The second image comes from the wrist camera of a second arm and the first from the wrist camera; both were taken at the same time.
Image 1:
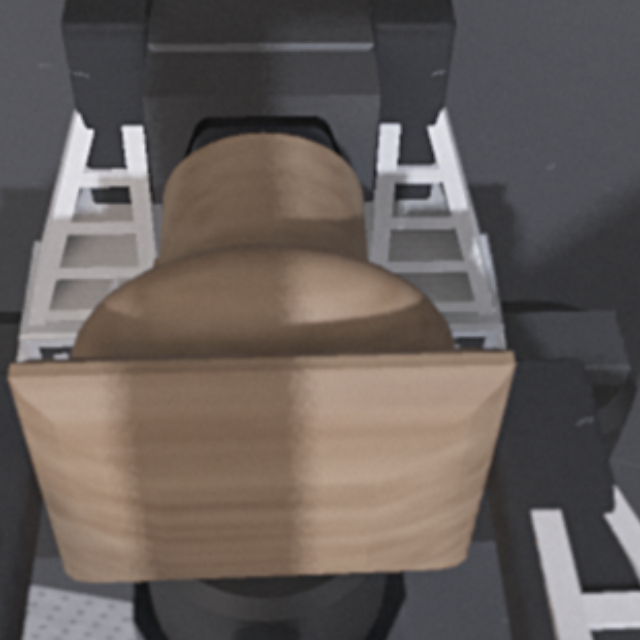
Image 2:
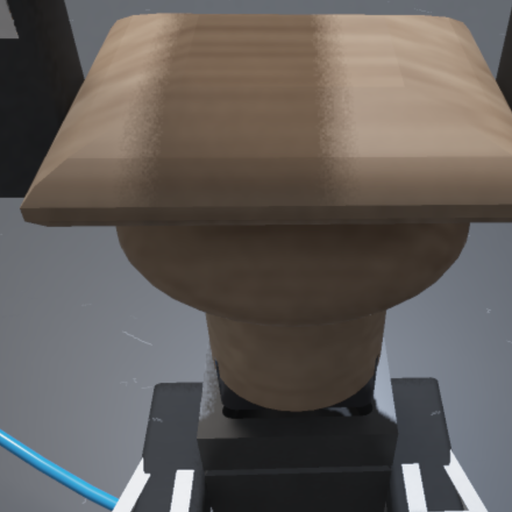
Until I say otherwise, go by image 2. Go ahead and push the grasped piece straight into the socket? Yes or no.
Yes. It's lined up and straight, so push it straight in.
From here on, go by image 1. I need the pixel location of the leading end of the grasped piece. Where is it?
(263, 160)
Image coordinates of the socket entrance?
(263, 152)
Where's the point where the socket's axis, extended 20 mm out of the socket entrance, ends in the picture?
(264, 281)
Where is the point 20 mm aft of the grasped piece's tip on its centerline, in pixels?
(265, 292)
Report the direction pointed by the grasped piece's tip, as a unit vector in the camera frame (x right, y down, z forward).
[-0.06, -0.72, 0.69]
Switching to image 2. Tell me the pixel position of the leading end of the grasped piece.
(297, 377)
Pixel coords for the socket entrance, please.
(297, 383)
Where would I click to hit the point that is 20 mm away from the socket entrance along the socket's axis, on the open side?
(296, 281)
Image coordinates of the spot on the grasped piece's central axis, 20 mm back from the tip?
(295, 272)
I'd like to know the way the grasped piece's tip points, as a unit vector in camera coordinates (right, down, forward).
[-0.02, 0.72, 0.70]
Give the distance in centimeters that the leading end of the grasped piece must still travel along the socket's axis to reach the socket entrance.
0.1 cm
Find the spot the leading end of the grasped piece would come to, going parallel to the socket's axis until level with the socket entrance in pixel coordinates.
(297, 383)
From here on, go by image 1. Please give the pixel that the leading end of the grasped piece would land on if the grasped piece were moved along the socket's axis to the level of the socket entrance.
(263, 152)
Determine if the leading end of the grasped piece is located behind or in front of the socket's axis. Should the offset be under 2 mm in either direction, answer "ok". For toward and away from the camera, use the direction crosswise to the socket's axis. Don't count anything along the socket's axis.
ok
